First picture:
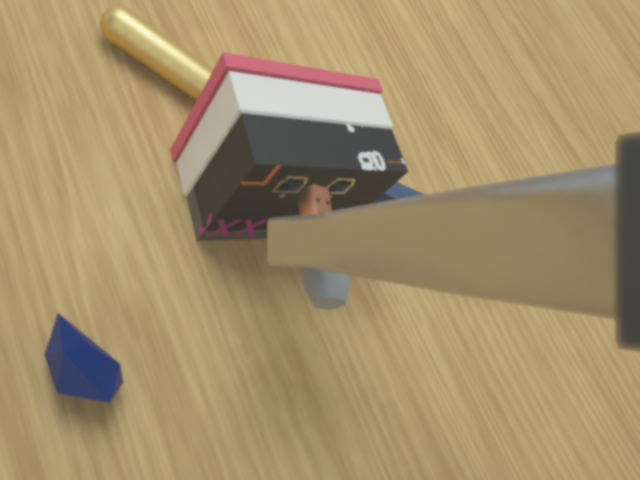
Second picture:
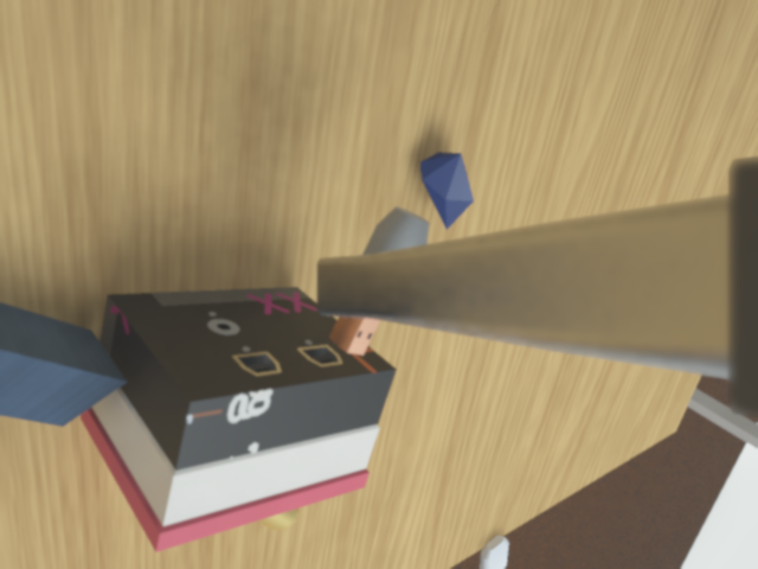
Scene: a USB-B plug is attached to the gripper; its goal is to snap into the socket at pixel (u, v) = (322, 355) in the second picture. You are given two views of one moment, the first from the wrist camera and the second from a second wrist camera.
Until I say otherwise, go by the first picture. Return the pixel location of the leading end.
(314, 191)

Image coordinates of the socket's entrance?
(291, 184)

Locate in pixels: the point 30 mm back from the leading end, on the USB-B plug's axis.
(325, 278)

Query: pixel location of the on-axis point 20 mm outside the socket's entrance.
(307, 238)

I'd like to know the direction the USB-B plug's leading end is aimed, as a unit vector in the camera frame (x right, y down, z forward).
[-0.11, -0.88, 0.47]

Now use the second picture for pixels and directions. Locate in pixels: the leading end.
(347, 347)

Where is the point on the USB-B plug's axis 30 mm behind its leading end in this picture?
(398, 243)

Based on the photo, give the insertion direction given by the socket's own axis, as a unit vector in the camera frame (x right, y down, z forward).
[-0.28, 0.90, 0.35]

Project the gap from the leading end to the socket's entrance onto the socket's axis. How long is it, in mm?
8.1 mm

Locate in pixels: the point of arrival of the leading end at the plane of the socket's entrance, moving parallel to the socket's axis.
(339, 374)

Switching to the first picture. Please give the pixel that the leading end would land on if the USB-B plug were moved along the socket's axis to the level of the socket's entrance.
(307, 169)

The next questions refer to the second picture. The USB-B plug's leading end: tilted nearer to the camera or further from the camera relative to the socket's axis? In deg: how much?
Nearer, 7°

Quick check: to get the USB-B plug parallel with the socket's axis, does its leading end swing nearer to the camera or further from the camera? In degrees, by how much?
Further, 7°

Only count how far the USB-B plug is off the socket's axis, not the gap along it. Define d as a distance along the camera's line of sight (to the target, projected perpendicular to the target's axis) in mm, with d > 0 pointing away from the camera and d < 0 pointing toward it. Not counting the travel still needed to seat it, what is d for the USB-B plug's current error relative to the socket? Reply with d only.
-7.2

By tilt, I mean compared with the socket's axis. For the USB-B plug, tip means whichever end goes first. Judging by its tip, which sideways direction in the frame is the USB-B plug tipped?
Left

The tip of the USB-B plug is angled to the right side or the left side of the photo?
It is angled to the left side.

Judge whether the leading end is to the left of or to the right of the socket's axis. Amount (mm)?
Right, 5.8 mm

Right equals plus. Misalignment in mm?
5.8 mm

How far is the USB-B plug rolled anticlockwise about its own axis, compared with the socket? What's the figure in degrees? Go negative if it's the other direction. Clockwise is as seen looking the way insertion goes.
-4

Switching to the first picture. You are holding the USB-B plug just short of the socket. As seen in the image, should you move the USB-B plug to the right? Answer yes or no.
No

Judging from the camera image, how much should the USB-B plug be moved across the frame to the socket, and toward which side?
6.3 mm toward the left
